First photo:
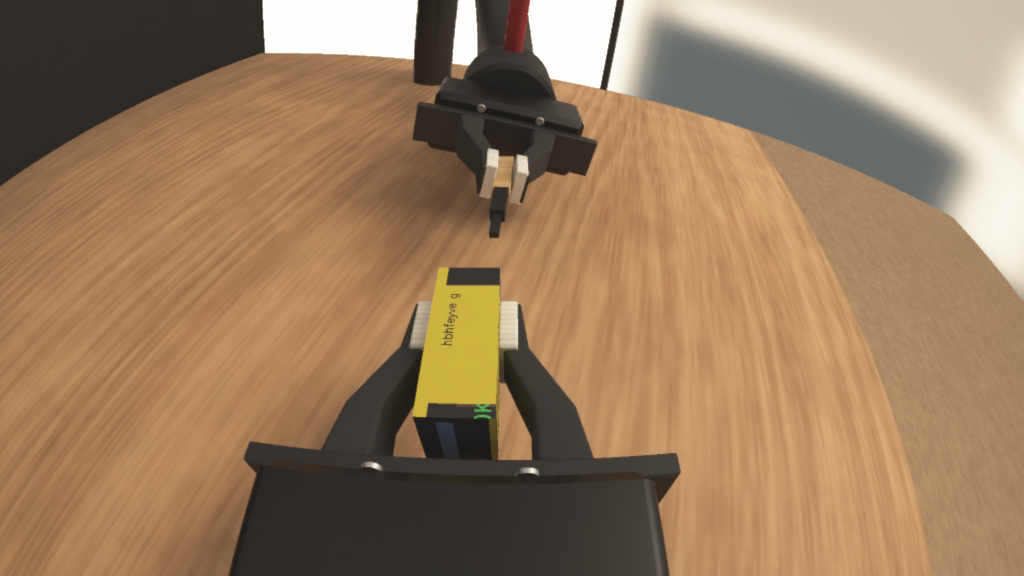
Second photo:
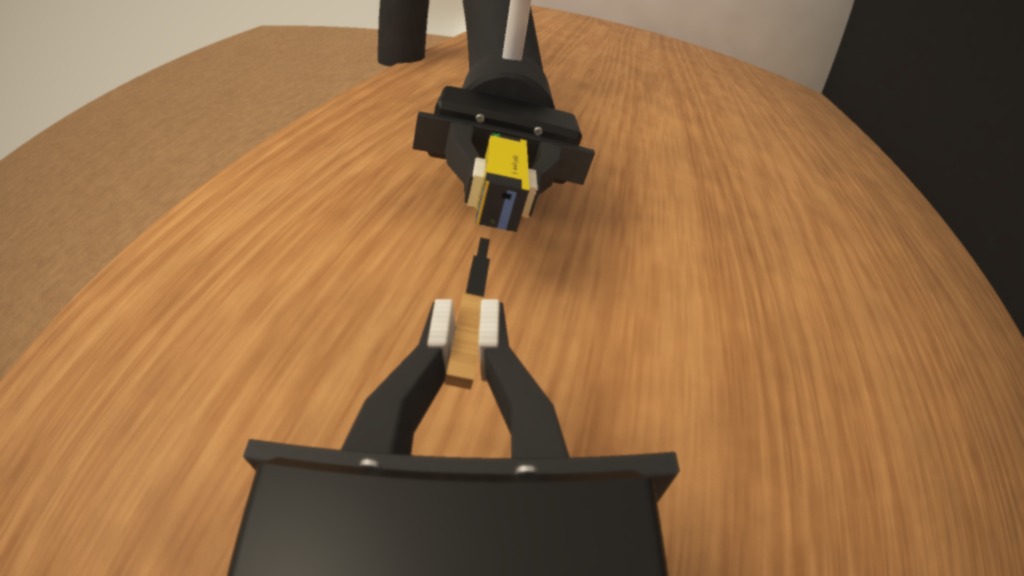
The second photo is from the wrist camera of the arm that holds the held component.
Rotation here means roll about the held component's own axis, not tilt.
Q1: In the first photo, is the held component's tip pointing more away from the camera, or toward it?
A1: Toward
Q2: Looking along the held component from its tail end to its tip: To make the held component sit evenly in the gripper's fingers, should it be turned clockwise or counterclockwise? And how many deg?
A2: Counterclockwise, 13°
